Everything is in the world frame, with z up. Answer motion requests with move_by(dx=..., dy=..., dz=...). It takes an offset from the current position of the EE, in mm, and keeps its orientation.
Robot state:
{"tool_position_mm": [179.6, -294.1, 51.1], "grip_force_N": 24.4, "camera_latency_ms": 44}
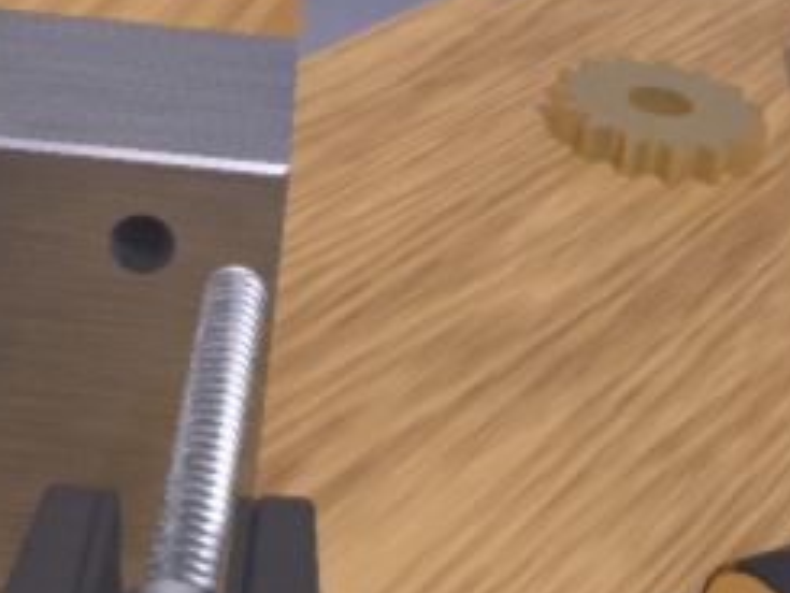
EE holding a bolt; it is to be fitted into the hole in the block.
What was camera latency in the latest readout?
44 ms
